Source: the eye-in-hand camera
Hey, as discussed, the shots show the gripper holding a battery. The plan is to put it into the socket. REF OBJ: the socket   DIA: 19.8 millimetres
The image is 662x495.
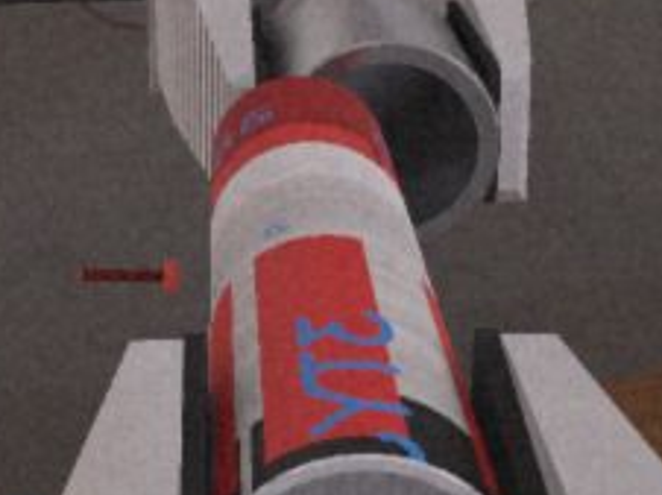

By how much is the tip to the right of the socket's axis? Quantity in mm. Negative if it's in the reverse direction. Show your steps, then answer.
Tip at (297, 155), socket at (386, 149)
Gap along the axis ≈ 3.0 mm
Pushed straight in, it lands at (295, 145)
Its miss has a component of 86.8 px to the left
Scale that way ≈ 9.31 px/mm
Offset = 86.8 / 9.31 = 9.3 mm
Answer: -9.3
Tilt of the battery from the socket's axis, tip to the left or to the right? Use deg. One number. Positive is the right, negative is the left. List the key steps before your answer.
Tip at (297, 155)
50 mm back along its center line: (341, 438)
If it were straight, that would be at (340, 436)
The difference has a component of 0.6 px to the right
At about 14.45 px/mm, that's 0.6 / 14.45 = 0.0 mm
Its rear end leans asin(0.0 / 50) = 0° that way
Answer: 0
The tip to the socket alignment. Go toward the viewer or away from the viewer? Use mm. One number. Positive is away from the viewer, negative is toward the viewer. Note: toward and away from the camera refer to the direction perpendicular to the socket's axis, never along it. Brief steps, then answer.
Tip at (297, 155), socket at (386, 149)
Gap along the axis ≈ 3.0 mm
Pushed straight in, it lands at (295, 145)
Its miss has a component of 23.5 px toward the viewer
Scale that way ≈ 8.57 px/mm
Offset = 23.5 / 8.57 = 2.7 mm
Answer: +2.7
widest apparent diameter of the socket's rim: 185 px
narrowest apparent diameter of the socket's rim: 168 px
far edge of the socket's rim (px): (404, 230)
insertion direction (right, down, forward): [0.05, -0.29, 0.96]
